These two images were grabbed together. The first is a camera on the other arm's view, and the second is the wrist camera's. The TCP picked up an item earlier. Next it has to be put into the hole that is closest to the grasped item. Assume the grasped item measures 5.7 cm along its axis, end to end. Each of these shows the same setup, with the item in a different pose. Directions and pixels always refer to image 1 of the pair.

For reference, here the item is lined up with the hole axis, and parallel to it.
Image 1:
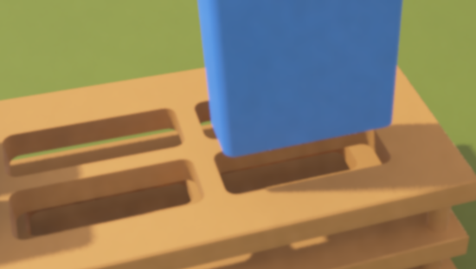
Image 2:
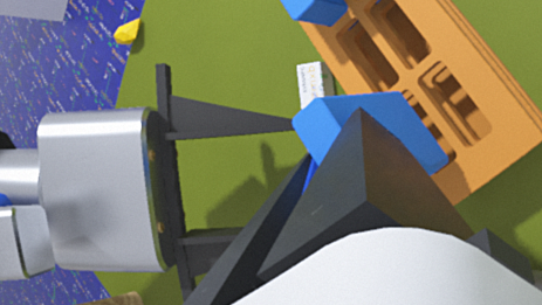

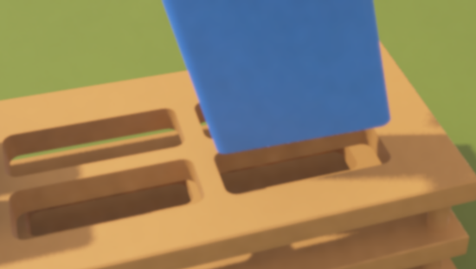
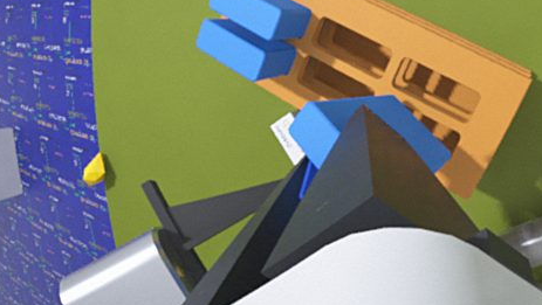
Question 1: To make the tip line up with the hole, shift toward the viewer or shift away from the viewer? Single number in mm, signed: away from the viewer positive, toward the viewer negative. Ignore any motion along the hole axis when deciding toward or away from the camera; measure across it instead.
-0.1
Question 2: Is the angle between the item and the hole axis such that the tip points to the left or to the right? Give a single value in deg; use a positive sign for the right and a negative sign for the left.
10.8
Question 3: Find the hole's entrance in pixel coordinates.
x=303, y=157
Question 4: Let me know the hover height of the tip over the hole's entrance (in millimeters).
9.5 mm

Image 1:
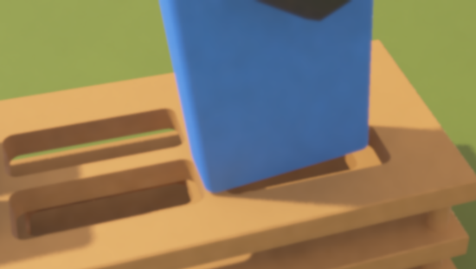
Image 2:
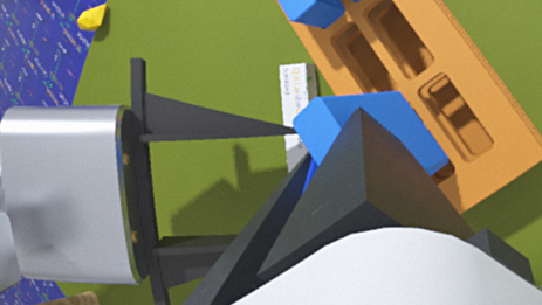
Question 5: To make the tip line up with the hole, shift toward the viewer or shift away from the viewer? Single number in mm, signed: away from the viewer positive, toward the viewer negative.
0.3
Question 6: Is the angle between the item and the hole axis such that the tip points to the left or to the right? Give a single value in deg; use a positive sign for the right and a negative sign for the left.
1.8
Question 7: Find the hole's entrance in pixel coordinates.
x=303, y=157
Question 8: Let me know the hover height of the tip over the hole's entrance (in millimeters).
2.3 mm
